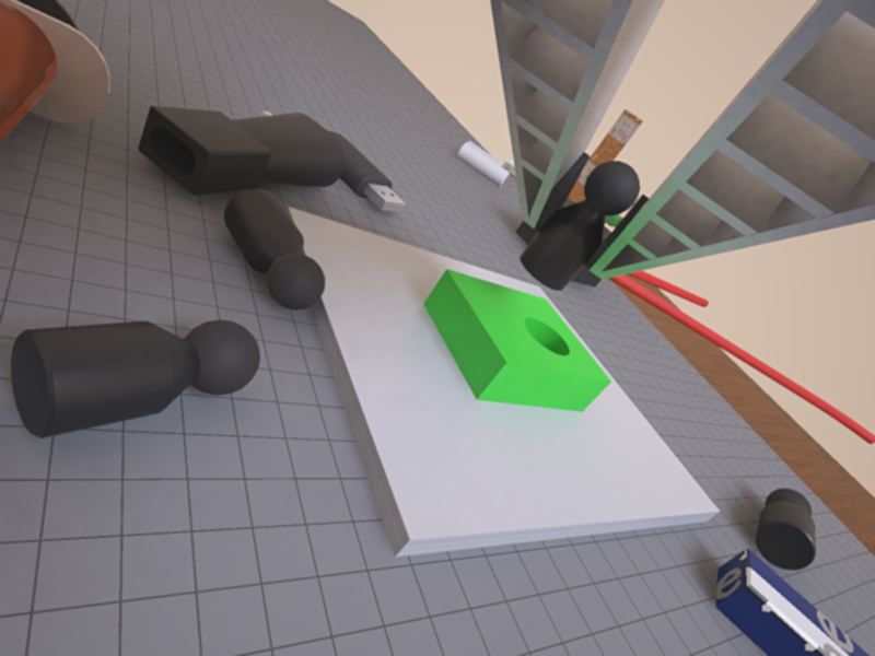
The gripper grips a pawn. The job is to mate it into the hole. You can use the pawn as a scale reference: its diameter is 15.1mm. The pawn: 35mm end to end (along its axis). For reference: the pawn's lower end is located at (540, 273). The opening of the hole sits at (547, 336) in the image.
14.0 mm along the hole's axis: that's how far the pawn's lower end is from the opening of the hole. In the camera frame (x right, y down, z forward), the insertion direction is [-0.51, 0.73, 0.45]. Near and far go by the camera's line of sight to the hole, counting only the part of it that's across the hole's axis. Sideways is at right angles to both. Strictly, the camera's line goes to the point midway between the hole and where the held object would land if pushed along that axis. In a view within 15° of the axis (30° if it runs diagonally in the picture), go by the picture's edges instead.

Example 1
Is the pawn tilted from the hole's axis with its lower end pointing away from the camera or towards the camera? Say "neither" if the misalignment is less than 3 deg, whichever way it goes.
neither

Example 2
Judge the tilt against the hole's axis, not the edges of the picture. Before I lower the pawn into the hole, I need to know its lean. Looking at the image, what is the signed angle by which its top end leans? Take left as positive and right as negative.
-2.2°

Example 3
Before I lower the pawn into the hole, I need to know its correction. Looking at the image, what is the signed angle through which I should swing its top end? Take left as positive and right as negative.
2.2°

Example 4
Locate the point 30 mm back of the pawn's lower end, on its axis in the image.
(615, 183)

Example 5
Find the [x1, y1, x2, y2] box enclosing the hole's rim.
[524, 317, 569, 355]

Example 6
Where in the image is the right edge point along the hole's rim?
(569, 353)

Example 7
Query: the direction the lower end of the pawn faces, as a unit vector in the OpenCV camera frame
[-0.54, 0.70, 0.46]

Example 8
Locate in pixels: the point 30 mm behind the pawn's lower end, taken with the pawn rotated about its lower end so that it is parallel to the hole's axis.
(611, 181)

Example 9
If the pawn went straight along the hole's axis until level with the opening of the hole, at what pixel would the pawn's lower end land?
(511, 311)
